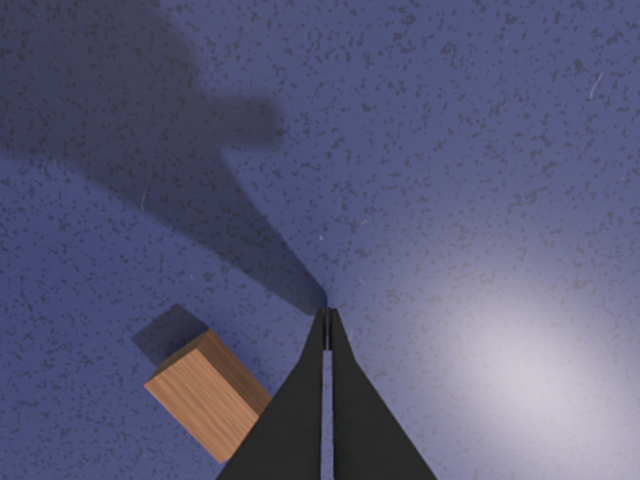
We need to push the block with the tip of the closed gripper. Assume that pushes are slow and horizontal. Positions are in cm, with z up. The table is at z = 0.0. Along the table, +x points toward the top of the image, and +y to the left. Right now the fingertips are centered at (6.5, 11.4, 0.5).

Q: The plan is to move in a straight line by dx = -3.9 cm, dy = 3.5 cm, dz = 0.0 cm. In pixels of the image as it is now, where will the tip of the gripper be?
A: (243, 402)

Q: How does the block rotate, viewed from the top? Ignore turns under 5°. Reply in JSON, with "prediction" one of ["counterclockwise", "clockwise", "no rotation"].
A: {"prediction": "clockwise"}

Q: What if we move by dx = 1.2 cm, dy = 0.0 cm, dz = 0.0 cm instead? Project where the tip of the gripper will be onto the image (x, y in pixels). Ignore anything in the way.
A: (327, 290)

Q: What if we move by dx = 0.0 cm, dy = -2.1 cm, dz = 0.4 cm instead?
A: (381, 324)
